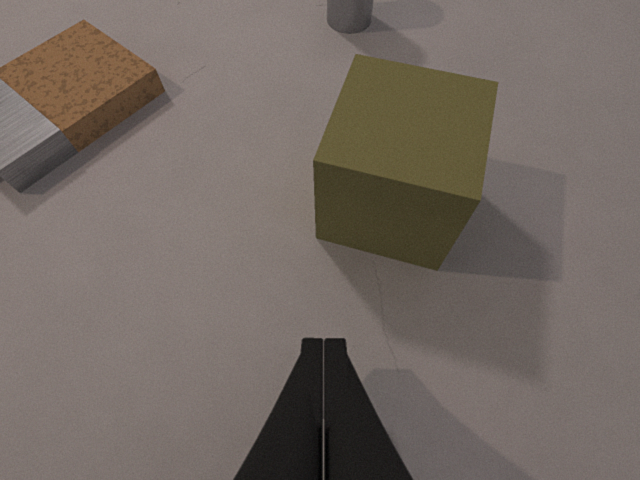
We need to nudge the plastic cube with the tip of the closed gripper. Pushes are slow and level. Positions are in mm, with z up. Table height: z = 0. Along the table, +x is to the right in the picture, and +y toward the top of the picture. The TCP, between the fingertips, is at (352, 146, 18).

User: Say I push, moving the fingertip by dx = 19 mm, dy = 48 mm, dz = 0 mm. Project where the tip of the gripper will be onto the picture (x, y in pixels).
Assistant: (382, 210)

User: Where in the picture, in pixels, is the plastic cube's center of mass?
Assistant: (398, 167)

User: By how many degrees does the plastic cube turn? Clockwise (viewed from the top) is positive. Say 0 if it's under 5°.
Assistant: 0

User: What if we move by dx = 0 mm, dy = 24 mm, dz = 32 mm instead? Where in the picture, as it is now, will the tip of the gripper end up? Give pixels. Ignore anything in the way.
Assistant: (323, 226)

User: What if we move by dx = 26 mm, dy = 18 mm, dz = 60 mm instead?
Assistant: (492, 174)

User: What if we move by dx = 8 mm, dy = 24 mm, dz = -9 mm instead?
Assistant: (350, 294)

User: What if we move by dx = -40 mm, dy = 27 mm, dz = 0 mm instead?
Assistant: (188, 273)

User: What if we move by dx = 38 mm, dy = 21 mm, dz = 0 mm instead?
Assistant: (456, 291)

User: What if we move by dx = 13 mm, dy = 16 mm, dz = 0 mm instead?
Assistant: (368, 308)
